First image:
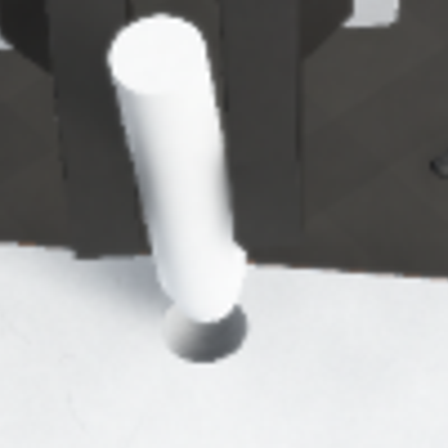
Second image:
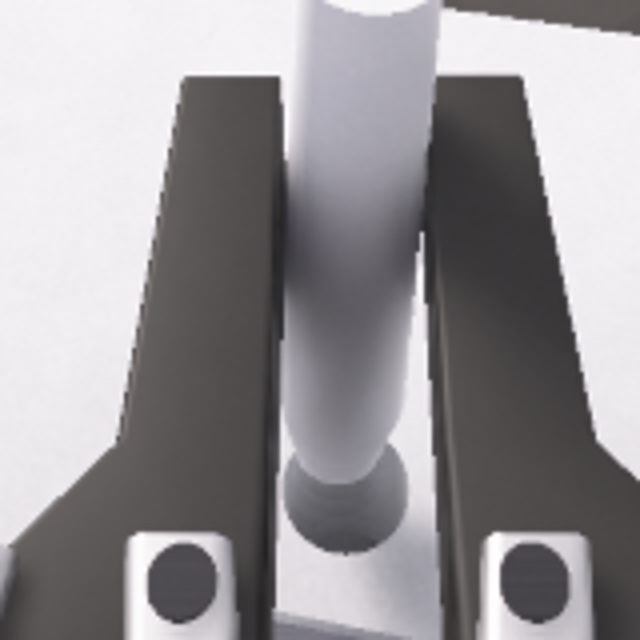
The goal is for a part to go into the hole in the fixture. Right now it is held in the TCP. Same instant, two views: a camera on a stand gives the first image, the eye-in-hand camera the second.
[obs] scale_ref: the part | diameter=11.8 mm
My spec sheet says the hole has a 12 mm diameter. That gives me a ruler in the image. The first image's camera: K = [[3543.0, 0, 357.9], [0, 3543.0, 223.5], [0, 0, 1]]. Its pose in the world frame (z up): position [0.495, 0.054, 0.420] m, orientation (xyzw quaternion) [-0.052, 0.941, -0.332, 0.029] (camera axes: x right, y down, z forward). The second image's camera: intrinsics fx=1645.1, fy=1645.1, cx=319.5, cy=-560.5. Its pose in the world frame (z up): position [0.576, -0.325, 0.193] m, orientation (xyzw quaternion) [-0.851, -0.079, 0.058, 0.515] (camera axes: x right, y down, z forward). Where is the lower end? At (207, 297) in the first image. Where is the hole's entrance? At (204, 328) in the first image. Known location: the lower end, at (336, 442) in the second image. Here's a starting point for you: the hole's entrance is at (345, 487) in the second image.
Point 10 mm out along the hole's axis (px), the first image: (200, 283)
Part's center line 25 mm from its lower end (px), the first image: (186, 193)
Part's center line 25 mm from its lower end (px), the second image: (351, 243)
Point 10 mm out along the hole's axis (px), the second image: (344, 422)
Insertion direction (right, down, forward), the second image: [0.02, 0.89, 0.46]
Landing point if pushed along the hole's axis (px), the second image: (337, 487)
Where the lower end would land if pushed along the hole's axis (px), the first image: (210, 327)

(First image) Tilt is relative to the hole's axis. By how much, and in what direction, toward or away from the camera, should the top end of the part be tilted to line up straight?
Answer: 5° away from the camera

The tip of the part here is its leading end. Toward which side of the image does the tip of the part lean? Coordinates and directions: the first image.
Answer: Right

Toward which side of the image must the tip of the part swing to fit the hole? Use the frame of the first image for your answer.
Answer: Left
